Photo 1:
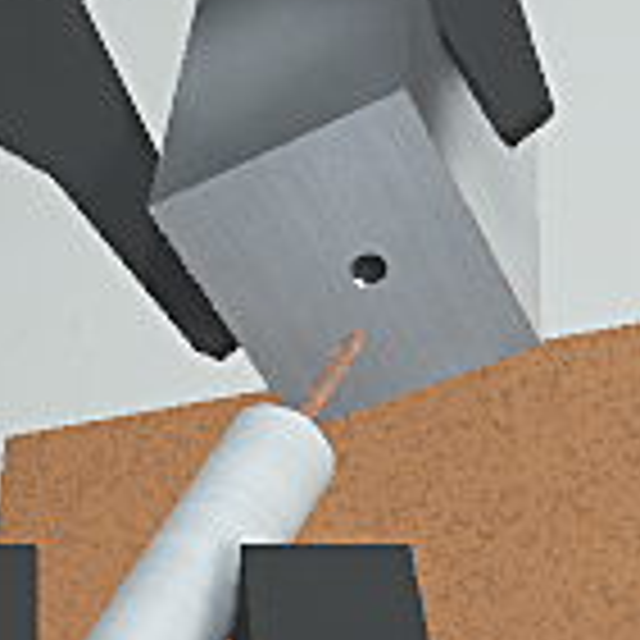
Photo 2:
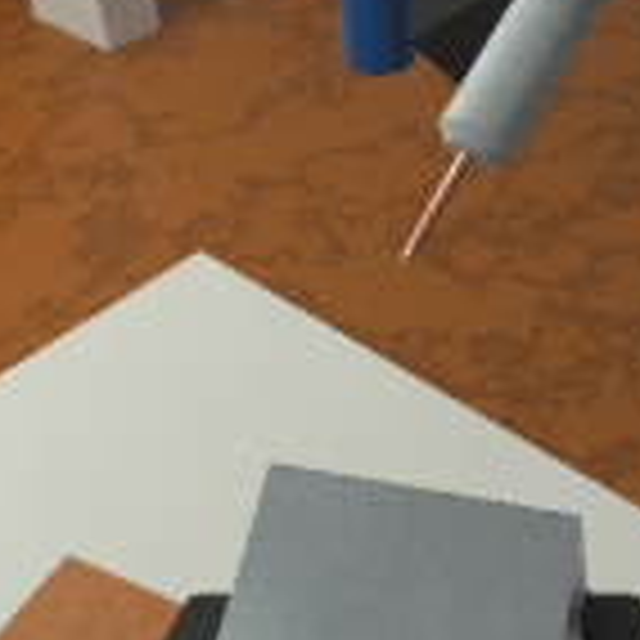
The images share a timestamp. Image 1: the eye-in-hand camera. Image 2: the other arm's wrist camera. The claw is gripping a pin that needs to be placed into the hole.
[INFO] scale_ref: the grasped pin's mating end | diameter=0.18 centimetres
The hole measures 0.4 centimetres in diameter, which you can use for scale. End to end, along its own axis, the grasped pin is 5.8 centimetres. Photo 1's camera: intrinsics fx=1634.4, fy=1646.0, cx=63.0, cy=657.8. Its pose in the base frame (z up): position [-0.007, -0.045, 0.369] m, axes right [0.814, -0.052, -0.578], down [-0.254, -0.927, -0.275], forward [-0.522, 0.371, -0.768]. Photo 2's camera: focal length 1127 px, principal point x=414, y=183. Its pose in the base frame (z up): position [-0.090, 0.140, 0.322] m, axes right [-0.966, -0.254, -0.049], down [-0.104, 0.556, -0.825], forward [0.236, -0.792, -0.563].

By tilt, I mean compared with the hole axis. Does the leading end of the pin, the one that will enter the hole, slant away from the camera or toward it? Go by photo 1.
toward
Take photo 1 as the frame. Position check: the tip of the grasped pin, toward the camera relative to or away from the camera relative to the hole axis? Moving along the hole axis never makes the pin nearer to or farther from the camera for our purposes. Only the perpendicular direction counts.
Toward
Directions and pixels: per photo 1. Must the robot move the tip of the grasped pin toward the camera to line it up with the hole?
No
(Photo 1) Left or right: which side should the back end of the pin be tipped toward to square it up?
Right
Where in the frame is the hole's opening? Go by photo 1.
x=369, y=270
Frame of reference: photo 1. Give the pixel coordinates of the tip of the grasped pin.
x=362, y=326
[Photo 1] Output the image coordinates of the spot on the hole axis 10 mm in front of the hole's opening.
x=364, y=325
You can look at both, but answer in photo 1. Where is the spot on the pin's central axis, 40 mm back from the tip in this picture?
x=172, y=617
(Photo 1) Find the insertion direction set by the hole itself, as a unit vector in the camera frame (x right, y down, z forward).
[0.17, -0.75, 0.63]
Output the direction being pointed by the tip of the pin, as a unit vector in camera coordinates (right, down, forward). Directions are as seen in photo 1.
[0.49, -0.71, 0.51]
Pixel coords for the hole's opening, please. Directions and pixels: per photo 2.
x=420, y=537
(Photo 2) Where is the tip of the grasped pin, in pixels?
x=401, y=266
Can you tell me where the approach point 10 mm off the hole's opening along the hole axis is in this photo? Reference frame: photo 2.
x=438, y=453
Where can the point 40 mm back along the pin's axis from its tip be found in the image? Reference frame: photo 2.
x=555, y=6
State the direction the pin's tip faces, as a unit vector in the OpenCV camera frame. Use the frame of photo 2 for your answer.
[-0.49, 0.82, -0.31]
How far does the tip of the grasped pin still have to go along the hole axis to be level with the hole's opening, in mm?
27.6 mm
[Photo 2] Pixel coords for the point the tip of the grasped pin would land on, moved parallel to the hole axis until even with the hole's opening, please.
x=343, y=493
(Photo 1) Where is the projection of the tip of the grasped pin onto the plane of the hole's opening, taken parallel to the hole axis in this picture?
x=376, y=164
